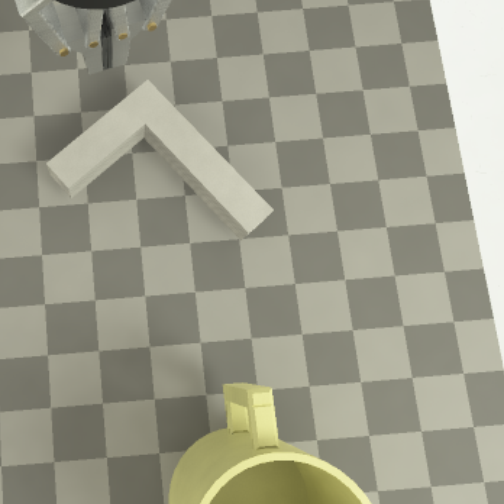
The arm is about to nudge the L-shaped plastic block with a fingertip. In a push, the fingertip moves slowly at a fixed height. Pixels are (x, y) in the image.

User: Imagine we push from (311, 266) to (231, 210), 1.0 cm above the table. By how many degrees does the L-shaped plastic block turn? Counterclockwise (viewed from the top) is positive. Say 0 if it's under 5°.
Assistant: 0
